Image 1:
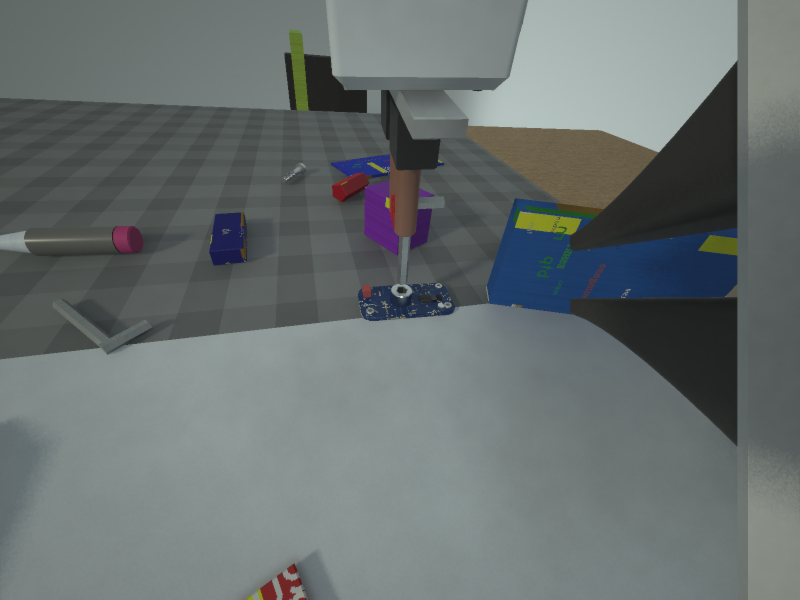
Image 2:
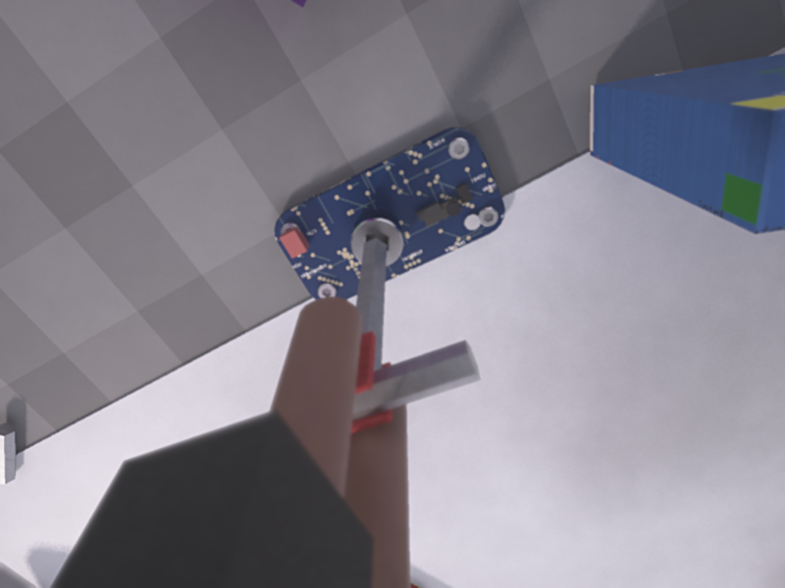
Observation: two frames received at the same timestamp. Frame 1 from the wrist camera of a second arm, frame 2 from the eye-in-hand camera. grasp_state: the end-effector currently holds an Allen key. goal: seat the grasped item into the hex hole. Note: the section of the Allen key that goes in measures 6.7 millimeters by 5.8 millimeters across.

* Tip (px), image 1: [402, 282]
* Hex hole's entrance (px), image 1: [401, 290]
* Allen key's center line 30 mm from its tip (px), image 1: [404, 243]
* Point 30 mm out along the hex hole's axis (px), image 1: [406, 249]
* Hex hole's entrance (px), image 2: [377, 244]
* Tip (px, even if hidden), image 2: [375, 249]
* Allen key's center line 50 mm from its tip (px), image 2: [363, 377]
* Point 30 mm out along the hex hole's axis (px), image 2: [374, 291]
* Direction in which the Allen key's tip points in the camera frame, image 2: [0.01, -0.52, 0.86]
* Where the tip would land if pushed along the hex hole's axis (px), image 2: [375, 241]
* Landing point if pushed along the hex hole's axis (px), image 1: [401, 289]
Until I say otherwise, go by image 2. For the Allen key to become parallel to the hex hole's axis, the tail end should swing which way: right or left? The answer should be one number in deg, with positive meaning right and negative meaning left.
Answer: 0.7
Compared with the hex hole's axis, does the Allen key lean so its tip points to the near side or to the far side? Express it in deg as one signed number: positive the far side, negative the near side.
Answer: -6.2
